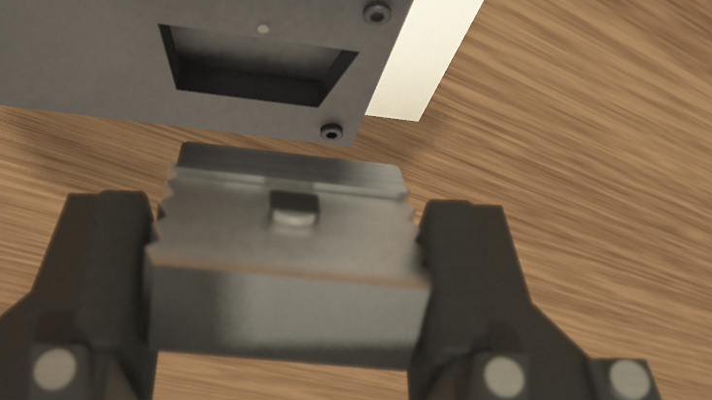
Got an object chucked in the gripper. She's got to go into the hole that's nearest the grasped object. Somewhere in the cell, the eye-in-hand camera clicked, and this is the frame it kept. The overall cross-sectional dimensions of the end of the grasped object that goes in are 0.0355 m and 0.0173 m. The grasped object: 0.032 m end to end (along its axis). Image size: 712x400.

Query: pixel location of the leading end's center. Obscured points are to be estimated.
(285, 196)

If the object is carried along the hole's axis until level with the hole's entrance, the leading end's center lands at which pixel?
(289, 68)

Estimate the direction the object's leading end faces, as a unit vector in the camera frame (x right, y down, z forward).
[-0.05, -0.45, 0.89]

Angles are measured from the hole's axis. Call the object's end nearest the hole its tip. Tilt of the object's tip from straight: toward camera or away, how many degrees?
Away, 29.0°

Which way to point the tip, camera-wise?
Toward the camera.

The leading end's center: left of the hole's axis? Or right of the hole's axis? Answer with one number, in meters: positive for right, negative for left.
0.0066

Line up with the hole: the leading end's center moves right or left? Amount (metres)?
left, 0.0066 m

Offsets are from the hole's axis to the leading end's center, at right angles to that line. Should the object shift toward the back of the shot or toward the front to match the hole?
Toward the back

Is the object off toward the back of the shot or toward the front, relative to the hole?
Toward the front

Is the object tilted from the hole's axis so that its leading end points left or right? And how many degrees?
left, 0.7°

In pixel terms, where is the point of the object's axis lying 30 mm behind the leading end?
(287, 312)

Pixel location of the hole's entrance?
(254, 70)

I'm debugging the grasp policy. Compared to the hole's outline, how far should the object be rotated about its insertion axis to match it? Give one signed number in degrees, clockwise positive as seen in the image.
2.0°
